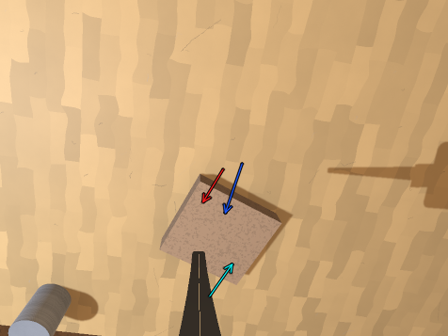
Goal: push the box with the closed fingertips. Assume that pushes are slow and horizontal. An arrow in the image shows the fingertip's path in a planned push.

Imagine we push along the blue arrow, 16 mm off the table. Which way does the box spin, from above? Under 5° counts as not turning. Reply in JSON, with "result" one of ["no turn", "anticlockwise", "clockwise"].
{"result": "no turn"}
